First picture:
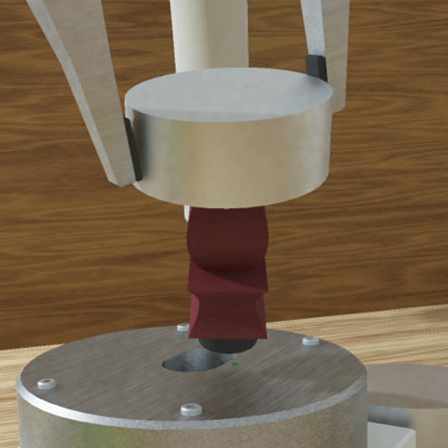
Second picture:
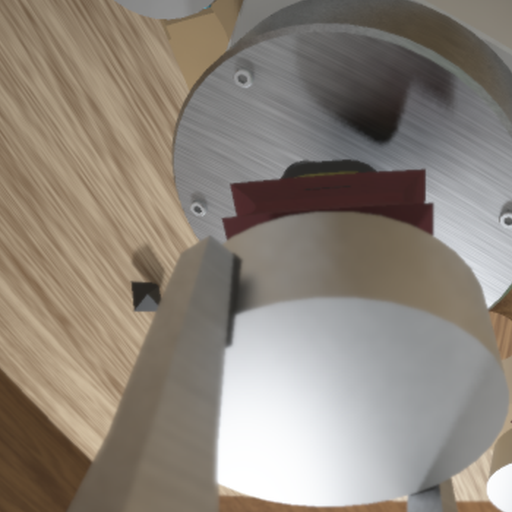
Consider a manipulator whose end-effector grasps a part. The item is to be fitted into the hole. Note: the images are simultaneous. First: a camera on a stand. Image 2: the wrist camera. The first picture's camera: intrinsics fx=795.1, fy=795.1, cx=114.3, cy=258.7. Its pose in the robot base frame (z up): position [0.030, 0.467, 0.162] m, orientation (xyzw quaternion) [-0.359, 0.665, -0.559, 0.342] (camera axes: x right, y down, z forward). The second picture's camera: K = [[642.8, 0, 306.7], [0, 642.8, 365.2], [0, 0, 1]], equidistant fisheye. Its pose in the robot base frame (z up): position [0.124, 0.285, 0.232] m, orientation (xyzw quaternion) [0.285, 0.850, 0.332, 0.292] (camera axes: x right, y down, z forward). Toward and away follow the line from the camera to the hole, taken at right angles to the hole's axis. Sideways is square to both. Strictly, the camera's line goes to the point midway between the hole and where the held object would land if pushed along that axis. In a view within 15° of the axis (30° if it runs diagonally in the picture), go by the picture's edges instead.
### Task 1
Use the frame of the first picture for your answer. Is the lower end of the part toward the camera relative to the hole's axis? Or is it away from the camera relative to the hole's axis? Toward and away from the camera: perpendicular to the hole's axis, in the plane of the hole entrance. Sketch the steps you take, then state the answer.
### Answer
The first picture: tip at (227, 331), hole at (199, 359)
The second picture: tip at (330, 190), hole at (328, 197)
Let g be the gap along the axis, d the offset away from the first picture's camera, and s the offset to the right in the first picture
s ≈ 8.8 mm
In the first picture it looks 8.2 mm out along the axis: 0.96 g + 0.27 d = 8.2
In the second picture it looks -0.2 mm across the axis (right is positive): -0.87 d - 0.49 s = -0.2
Solving: g = 9.9 mm, d = -4.7 mm
Answer: toward
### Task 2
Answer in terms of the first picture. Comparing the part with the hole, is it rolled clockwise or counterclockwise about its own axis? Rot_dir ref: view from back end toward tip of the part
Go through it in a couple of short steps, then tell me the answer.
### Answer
Across its tip, its midline runs from (199, 330) to (256, 331)
Matched to the hole, that would run from (202, 324) to (253, 338)
So it's rolled about 28° counterclockwise
Answer: counterclockwise
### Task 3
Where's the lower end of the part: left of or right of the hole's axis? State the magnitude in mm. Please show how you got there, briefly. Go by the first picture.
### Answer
Tip at (227, 331), hole at (199, 359)
Gap along the axis ≈ 9.9 mm
Pushed straight in, it lands at (228, 363)
Its miss has a component of 29.2 px right
Scale that way ≈ 3.33 px/mm
Offset = 29.2 / 3.33 = 8.8 mm
Answer: 8.8 mm right
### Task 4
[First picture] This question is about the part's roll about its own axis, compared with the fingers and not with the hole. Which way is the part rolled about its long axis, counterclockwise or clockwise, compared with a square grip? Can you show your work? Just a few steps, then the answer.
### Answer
Across its tip, its midline runs from (199, 330) to (256, 331)
Square in the fingers, that would run from (202, 338) to (251, 323)
So it's rolled about 31° clockwise
Answer: clockwise
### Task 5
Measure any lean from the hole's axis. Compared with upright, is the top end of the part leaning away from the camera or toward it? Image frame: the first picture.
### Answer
toward
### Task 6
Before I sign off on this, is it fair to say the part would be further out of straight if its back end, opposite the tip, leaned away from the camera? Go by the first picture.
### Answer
No
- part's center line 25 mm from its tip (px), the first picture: (227, 254)
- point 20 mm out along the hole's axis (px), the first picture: (196, 295)
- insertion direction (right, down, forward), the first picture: [0.05, 0.99, 0.14]
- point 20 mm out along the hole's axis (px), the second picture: (304, 241)
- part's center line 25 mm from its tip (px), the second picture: (331, 250)
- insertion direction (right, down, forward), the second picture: [0.31, -0.73, 0.61]
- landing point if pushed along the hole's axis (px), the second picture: (341, 170)
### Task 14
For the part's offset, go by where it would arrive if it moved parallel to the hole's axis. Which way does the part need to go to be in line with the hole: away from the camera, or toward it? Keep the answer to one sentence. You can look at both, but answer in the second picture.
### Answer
It needs to go away from the camera.
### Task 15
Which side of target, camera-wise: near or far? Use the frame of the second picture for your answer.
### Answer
Near.
